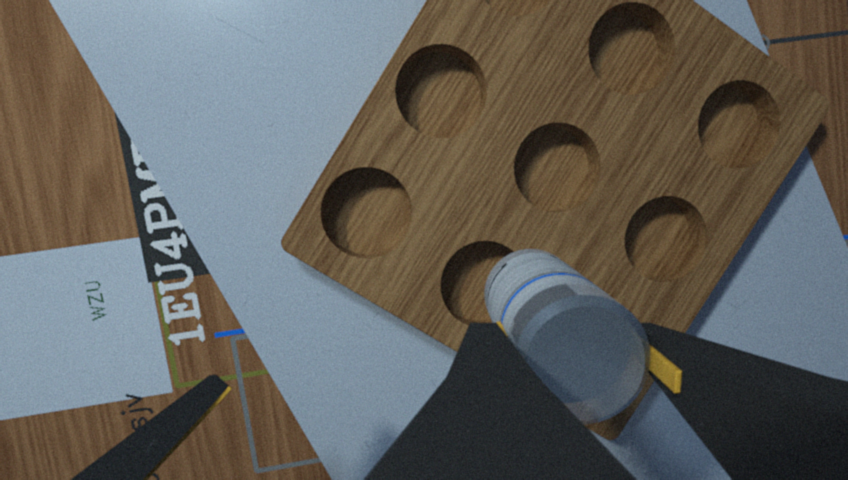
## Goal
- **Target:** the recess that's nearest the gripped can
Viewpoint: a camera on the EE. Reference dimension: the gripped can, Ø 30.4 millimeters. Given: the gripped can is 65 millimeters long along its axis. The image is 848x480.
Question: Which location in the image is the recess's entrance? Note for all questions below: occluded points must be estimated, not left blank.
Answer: [484, 284]

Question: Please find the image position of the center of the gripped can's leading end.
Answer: [528, 292]

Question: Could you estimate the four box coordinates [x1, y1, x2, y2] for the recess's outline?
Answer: [440, 240, 527, 327]

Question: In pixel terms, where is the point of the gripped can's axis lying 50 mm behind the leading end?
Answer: [567, 341]

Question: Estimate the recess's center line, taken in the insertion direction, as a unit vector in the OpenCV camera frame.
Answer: [-0.09, -0.10, 0.99]

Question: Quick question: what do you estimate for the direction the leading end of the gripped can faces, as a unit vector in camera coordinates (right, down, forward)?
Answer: [0.00, -0.15, 0.99]

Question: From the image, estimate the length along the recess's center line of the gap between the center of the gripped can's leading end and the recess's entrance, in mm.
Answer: 58.6 mm

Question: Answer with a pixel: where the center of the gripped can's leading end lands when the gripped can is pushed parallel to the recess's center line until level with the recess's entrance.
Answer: [491, 266]

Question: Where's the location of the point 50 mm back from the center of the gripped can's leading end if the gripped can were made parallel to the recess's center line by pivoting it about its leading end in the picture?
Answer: [586, 331]

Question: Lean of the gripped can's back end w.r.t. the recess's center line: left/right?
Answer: left

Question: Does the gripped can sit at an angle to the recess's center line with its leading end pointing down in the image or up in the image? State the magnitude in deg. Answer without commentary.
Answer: up, 3°

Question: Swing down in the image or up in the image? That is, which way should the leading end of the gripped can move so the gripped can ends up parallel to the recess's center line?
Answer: down

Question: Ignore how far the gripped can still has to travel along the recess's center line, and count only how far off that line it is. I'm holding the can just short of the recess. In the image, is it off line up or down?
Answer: up

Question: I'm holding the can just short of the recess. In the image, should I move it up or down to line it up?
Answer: down
